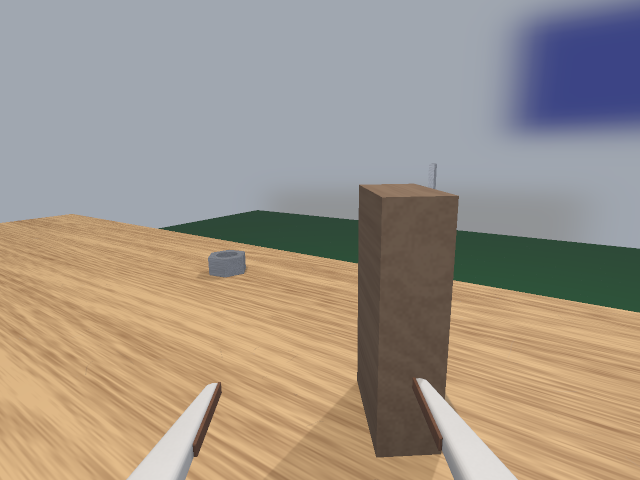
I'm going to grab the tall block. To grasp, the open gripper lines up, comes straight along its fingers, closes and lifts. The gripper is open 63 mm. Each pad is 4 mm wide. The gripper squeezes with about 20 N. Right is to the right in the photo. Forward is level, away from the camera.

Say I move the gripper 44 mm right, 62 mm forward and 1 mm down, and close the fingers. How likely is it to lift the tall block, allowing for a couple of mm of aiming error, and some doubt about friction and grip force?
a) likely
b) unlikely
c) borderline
a
